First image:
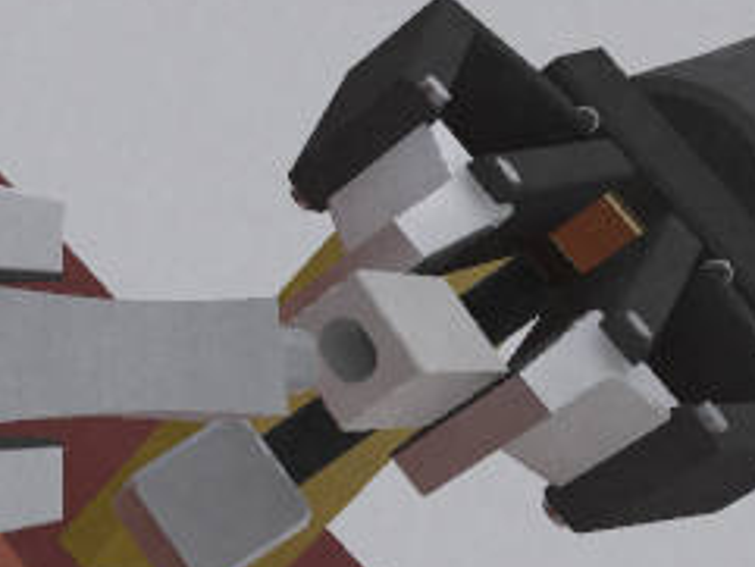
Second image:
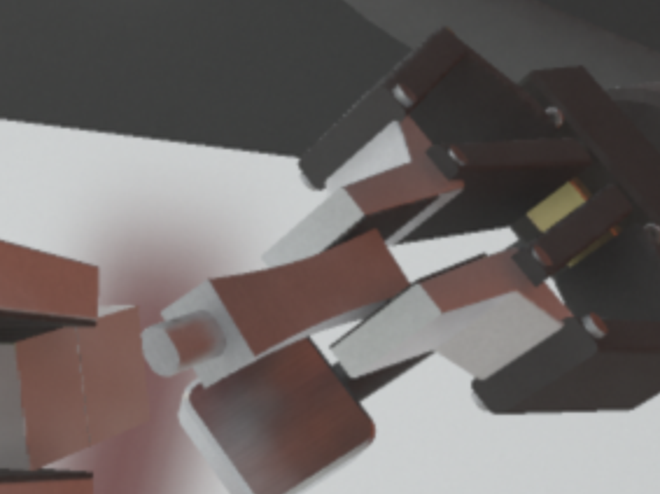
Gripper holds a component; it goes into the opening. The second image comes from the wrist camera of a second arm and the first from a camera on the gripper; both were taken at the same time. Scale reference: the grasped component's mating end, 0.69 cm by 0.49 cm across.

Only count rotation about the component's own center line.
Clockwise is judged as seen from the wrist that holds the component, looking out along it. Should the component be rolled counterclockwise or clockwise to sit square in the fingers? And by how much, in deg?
clockwise, 6 degrees

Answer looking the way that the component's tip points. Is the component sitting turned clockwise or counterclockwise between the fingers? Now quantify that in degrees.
counterclockwise, 6 degrees
